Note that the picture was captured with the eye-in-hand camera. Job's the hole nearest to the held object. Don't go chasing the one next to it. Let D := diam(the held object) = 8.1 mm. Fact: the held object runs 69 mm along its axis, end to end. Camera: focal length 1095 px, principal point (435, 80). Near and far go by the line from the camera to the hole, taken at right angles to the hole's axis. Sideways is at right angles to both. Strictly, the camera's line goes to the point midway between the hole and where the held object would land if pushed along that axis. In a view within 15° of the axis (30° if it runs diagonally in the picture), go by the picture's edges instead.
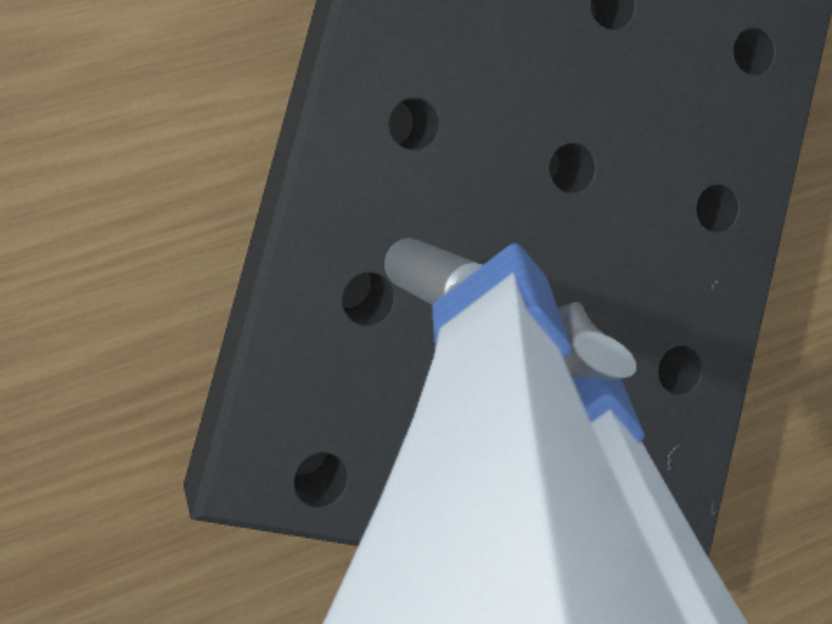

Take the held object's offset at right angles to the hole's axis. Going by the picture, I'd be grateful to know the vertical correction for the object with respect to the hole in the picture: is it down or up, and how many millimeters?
Down, 8.6 mm
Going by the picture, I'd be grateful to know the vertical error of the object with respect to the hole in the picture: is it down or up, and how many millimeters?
Up, 8.6 mm
